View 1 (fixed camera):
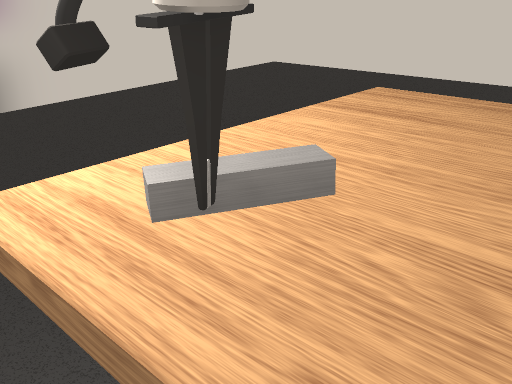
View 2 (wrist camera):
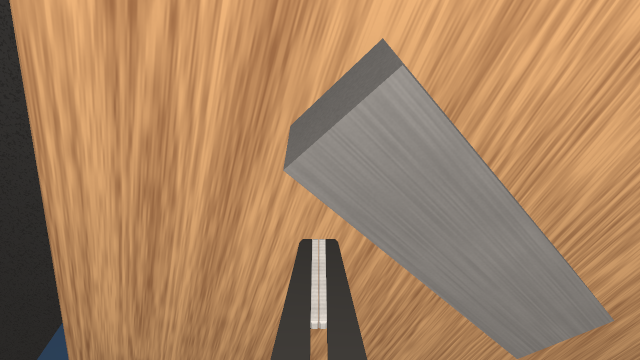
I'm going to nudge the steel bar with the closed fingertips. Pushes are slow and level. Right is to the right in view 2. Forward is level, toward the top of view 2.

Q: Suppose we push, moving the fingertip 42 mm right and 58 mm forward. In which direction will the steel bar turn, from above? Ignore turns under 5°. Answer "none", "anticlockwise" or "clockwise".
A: clockwise

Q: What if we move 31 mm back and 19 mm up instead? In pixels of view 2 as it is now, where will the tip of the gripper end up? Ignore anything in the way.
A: (318, 335)

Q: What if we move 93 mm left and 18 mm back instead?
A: (93, 274)

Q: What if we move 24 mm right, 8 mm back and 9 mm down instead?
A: (376, 240)

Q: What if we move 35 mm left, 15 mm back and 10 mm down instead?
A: (238, 250)
